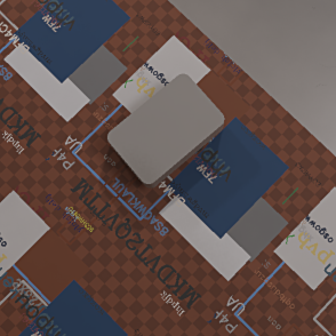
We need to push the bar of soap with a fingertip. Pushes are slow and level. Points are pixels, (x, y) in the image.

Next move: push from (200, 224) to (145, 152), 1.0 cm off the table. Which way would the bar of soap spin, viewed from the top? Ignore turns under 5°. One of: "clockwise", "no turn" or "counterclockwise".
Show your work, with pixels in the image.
In the image, it goes mostly up.
The center of mass is at (166, 131).
The push's line passes left of the center of mass.
Pushing up, left of the center of mass, turns it clockwise.
Answer: clockwise
